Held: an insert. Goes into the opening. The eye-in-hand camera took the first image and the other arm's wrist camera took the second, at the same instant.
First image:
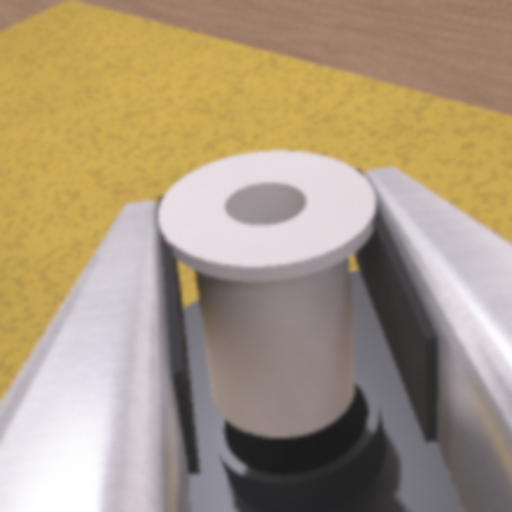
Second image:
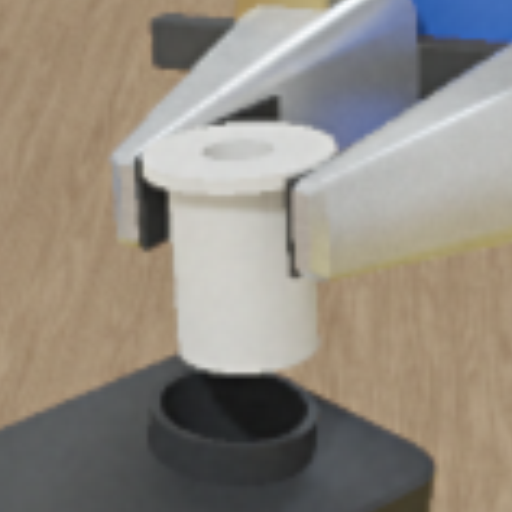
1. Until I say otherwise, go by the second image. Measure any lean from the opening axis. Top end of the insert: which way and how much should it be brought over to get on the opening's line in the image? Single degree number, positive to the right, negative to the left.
6°
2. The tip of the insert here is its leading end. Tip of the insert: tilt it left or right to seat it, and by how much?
Left by 6°
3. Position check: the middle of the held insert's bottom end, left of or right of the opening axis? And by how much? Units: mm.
2 mm right
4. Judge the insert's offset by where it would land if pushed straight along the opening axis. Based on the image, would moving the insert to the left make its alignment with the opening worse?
No
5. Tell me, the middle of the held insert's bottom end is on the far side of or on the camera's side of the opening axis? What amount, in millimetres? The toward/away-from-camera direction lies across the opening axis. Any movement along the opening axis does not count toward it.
2 mm to the far side
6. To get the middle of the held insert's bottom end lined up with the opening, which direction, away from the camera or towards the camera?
Towards
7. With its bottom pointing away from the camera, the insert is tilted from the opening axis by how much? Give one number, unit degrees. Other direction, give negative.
-6
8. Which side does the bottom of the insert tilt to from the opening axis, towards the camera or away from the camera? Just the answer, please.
Towards
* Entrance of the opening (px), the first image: (295, 418)
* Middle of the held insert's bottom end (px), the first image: (282, 385)
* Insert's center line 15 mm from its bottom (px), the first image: (273, 292)
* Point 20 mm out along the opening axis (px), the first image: (261, 303)
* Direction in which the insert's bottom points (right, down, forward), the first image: [0.12, 0.86, 0.50]
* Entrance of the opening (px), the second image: (233, 404)
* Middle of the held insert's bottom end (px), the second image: (248, 346)
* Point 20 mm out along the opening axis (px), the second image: (241, 273)
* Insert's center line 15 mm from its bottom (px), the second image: (242, 242)
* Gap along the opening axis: 8 mm
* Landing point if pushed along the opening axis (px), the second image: (244, 398)
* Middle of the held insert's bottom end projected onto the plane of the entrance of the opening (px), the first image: (295, 430)
